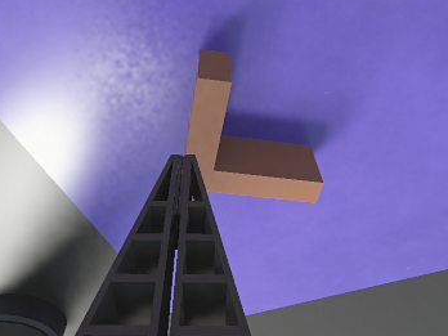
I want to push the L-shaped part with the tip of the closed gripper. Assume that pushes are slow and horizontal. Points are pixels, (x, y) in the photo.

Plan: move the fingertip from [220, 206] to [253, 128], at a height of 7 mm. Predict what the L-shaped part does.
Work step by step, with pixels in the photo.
In the photo, it goes mostly up.
The center of mass is at [231, 143]. Projected to the push's height, it's at [231, 133].
The push's line passes right of the center of mass.
Pushing up, right of the center of mass, turns it counterclockwise.
Answer: It slides, and turns counterclockwise by about 15° (seen from above).
